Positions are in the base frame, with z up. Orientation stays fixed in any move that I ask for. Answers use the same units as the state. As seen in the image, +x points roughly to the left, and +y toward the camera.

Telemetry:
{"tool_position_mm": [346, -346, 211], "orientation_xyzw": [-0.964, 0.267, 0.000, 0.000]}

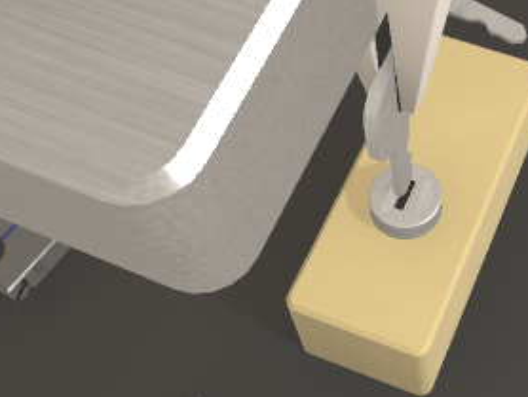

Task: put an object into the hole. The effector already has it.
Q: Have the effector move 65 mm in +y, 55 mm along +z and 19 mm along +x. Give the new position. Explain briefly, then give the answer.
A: Now at [346, -346, 211]
Move by [19, 65, 55]
x: 346 + 19 = 365
y: -346 + 65 = -281
z: 211 + 55 = 266
=> [365, -281, 266]
